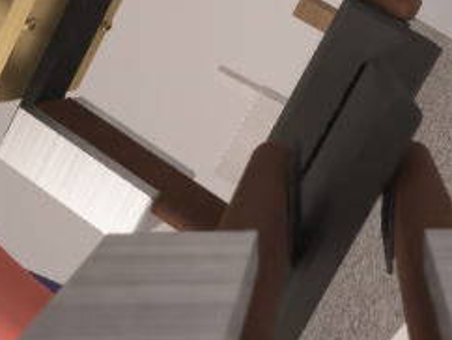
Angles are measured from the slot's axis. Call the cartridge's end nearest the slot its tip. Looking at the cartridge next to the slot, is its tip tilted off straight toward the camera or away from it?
Its tip is tilted off away from the camera.
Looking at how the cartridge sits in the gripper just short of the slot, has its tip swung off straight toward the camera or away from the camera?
Its tip has swung 2° away from the camera.
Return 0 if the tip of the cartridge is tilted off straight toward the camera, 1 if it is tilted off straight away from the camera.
1
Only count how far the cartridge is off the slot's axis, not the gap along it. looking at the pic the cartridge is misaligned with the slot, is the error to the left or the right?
to the right
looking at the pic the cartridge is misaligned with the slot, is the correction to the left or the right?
to the left
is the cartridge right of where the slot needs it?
yes
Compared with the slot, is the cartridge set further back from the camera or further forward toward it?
Further forward
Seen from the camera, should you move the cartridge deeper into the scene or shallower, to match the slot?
Deeper
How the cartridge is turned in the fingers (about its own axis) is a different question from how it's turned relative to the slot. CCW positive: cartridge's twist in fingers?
-28°
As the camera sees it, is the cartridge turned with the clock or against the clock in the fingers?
with
